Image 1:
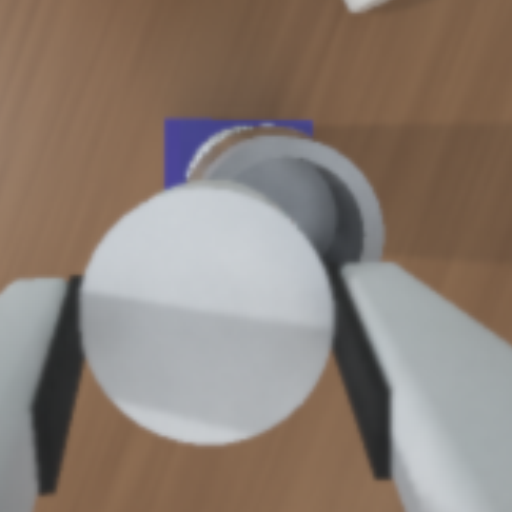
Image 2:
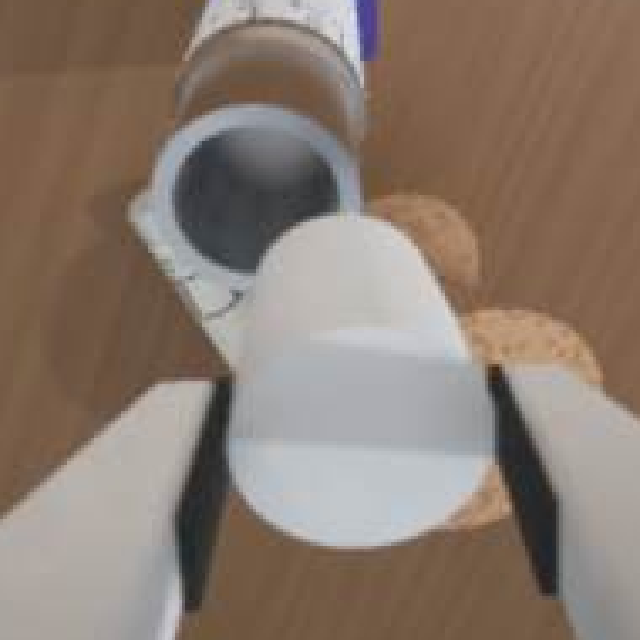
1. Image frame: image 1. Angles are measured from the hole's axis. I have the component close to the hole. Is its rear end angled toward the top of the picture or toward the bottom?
Bottom

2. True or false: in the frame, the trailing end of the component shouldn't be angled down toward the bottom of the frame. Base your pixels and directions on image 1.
True

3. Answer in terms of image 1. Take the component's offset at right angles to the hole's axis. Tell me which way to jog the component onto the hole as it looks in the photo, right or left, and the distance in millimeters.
Right, 13 millimeters

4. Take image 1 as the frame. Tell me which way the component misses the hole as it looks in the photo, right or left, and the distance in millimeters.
Left, 13 millimeters

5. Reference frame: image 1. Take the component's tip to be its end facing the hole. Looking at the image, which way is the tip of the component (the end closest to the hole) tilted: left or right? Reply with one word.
right

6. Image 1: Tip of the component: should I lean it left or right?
Left.
